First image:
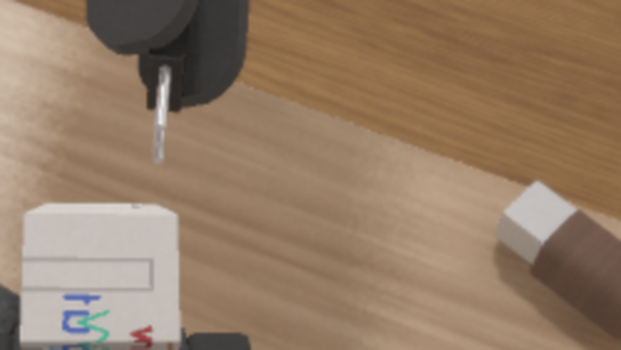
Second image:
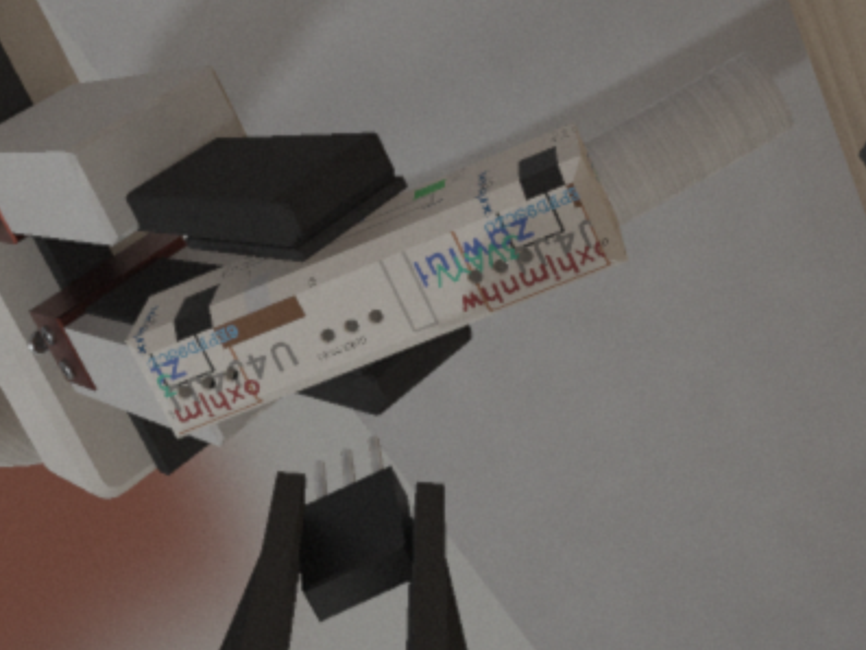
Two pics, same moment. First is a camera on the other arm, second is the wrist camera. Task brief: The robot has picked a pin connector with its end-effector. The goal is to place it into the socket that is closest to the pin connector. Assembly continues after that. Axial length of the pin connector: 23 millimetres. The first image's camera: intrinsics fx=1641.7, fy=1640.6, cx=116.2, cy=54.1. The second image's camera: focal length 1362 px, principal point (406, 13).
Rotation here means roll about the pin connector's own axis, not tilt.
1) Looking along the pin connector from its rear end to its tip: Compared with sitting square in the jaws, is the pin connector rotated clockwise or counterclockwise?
counterclockwise
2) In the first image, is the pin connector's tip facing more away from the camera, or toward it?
toward
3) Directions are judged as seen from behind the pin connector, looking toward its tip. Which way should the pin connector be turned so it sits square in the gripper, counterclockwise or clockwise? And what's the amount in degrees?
28° clockwise
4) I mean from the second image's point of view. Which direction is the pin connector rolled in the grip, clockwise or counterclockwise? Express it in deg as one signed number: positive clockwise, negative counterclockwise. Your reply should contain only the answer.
-28
